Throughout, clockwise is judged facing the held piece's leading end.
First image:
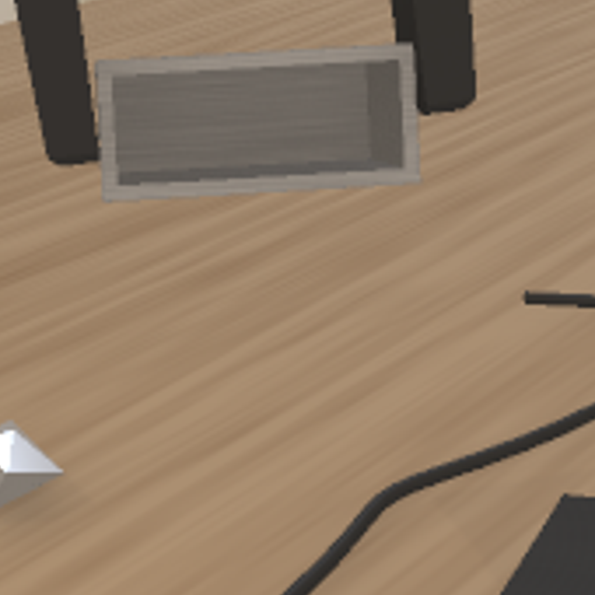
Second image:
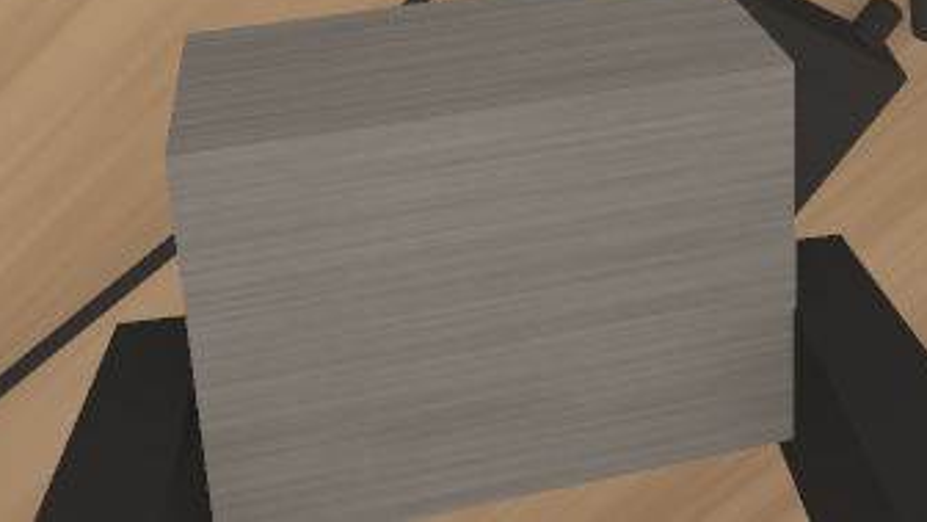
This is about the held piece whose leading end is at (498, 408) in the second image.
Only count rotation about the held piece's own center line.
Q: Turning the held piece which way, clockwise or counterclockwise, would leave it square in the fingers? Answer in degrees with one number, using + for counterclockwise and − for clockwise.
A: 5
